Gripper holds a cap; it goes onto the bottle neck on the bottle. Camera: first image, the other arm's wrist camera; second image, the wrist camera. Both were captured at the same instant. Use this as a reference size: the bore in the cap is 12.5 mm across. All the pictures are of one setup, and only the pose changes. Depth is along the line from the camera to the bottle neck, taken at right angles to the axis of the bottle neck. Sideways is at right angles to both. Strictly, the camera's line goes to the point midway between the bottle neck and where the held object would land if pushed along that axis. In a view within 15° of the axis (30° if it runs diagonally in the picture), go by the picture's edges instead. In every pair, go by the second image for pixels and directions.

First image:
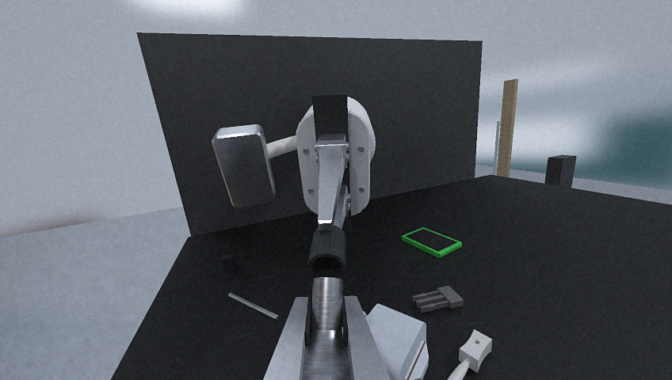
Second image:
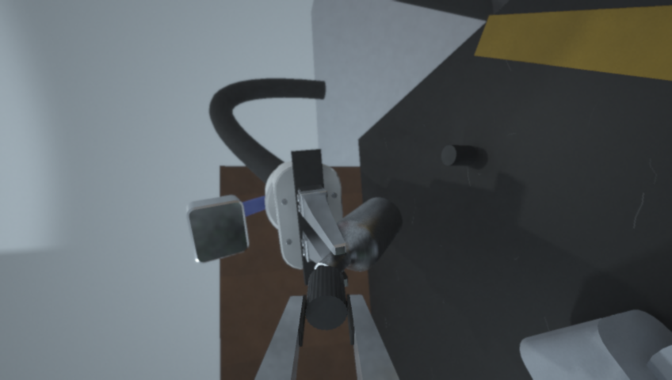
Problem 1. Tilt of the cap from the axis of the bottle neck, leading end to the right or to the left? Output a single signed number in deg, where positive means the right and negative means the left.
-25.0
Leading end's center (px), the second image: (326, 281)
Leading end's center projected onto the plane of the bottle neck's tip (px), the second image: (332, 274)
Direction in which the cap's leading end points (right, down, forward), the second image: [-0.04, -0.27, 0.96]
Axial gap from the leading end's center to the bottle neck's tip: 5.3 mm

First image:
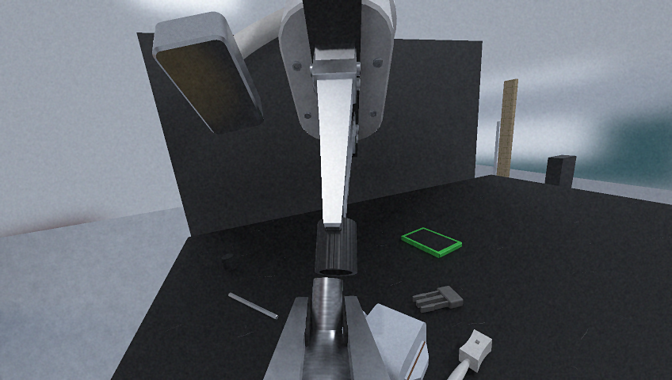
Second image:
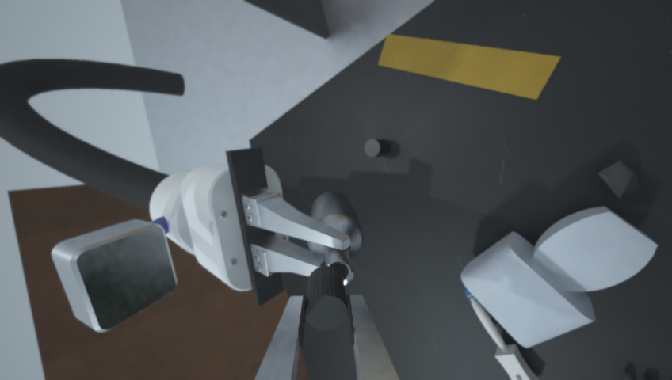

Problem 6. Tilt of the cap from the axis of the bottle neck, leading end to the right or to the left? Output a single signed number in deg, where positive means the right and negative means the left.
-0.4
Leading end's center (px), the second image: (326, 281)
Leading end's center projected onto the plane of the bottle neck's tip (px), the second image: (326, 278)
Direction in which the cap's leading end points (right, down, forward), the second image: [-0.05, -0.27, 0.96]
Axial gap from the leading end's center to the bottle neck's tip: 1.7 mm
